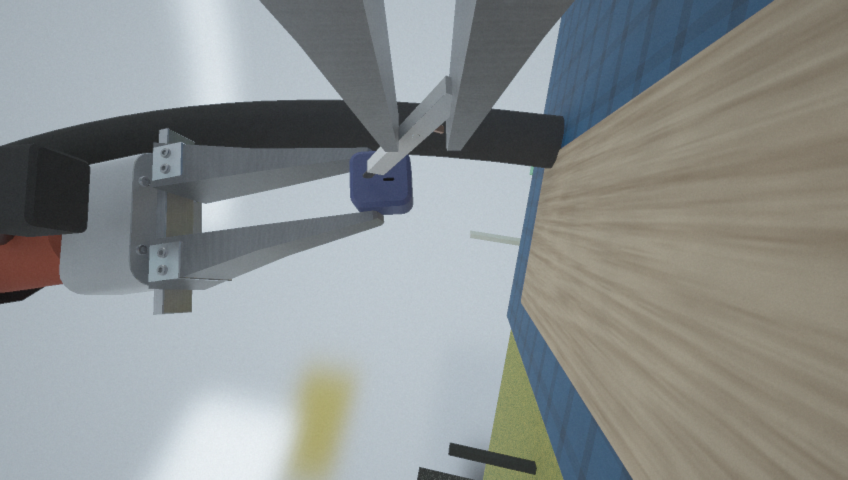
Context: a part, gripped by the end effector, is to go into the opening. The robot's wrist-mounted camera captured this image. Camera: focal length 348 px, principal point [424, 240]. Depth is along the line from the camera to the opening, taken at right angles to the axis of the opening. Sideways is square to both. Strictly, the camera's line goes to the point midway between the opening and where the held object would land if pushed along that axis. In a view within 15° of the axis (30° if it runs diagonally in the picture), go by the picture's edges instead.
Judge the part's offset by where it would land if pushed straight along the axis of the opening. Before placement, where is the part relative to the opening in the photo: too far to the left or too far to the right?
It's too far to the left.
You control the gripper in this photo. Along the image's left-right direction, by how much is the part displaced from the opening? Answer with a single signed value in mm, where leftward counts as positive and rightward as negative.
+8.7 mm
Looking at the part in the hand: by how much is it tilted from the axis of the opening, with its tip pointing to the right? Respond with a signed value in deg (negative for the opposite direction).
-27
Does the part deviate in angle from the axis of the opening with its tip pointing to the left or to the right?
Left
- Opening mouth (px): [388, 179]
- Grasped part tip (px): [365, 177]
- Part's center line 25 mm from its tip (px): [389, 154]
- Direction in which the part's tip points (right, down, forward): [-0.48, 0.17, 0.86]
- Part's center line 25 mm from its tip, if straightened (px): [353, 153]
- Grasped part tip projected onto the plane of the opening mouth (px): [367, 180]
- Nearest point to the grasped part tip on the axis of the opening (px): [387, 176]
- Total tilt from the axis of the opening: 29 degrees
